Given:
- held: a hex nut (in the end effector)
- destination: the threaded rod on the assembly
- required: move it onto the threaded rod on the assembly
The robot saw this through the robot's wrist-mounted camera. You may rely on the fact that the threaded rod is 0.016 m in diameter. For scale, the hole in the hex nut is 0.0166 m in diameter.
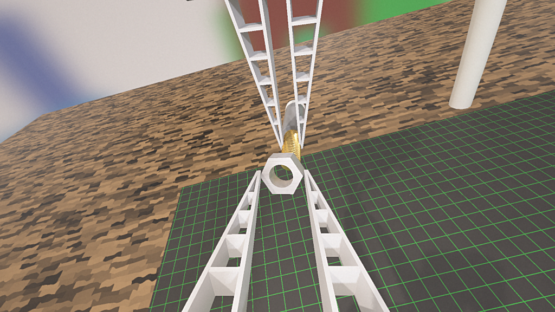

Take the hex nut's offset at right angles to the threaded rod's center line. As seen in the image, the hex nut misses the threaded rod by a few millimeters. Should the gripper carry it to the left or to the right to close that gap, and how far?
To the right, 3.2 mm
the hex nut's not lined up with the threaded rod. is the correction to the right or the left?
to the right
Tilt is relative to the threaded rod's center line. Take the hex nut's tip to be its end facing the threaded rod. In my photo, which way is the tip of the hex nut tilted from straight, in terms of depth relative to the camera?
Away from the camera
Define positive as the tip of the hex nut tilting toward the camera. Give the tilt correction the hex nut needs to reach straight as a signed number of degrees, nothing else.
17
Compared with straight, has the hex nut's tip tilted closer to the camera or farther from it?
Farther from the camera.
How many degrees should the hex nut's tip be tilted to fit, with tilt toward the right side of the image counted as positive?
-9°
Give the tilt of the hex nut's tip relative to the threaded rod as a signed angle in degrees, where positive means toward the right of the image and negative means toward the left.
+9°
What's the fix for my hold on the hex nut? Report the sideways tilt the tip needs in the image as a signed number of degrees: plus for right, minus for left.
-9°
